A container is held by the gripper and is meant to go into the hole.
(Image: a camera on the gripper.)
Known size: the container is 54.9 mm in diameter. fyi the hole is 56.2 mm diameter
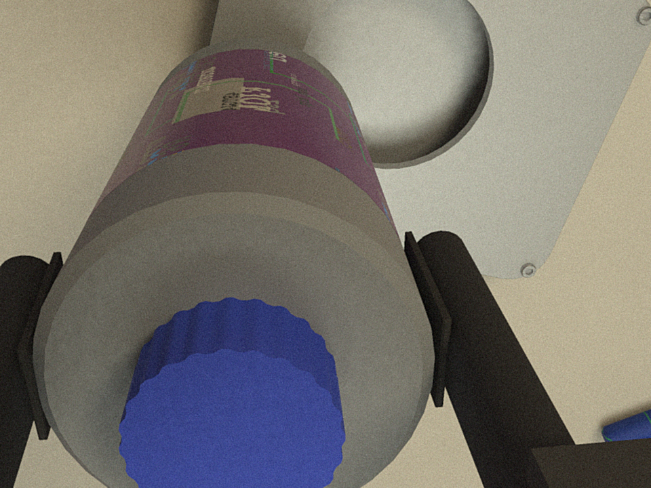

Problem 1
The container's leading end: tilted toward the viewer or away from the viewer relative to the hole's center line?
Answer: away
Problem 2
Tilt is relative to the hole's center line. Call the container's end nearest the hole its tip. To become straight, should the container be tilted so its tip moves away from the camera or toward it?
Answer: It should be tilted so its tip moves toward the camera.
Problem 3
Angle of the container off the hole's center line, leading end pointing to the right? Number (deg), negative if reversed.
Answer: 1
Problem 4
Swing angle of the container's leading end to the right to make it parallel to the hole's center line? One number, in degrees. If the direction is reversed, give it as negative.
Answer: -1
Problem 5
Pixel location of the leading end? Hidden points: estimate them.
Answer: (253, 143)
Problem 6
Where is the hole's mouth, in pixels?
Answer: (397, 77)
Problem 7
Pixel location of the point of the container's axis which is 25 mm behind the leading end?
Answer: (250, 177)
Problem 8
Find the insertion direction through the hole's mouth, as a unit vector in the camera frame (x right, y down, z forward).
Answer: [-0.10, -0.48, 0.87]
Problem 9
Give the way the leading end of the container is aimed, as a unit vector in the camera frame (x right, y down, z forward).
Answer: [-0.06, -0.43, 0.90]
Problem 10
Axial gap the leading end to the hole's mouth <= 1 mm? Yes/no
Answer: no
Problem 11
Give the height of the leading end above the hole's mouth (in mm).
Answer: 22.3
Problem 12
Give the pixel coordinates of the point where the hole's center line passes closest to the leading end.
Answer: (413, 102)
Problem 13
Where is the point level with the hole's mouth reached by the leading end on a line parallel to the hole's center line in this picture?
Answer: (251, 115)
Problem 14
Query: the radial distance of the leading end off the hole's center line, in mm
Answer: 42.9
